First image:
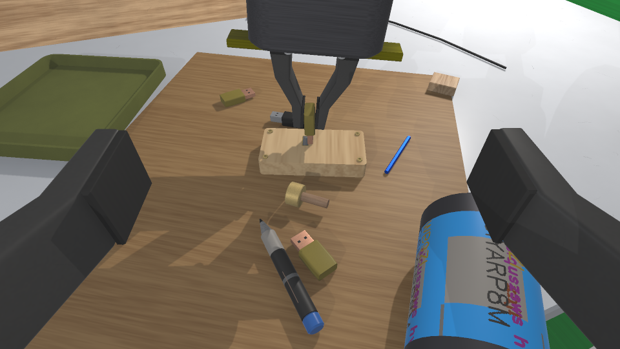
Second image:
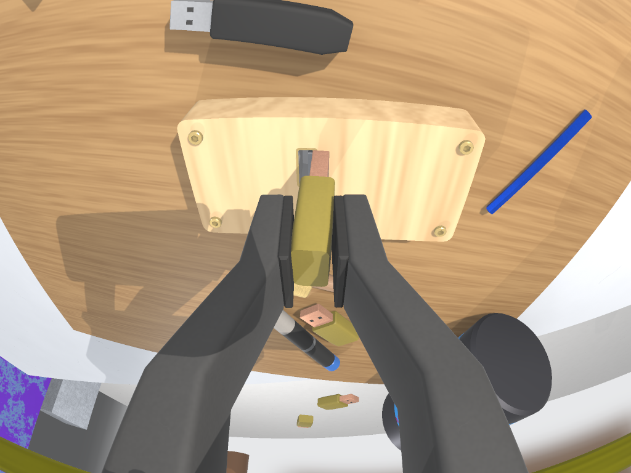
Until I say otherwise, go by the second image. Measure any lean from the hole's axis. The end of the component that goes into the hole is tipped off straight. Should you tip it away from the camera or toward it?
away
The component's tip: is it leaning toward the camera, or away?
toward
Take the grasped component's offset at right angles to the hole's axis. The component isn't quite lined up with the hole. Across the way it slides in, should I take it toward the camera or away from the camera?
away
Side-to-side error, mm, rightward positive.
3.9 mm
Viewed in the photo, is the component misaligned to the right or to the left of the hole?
Right
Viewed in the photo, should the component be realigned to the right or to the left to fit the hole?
Left
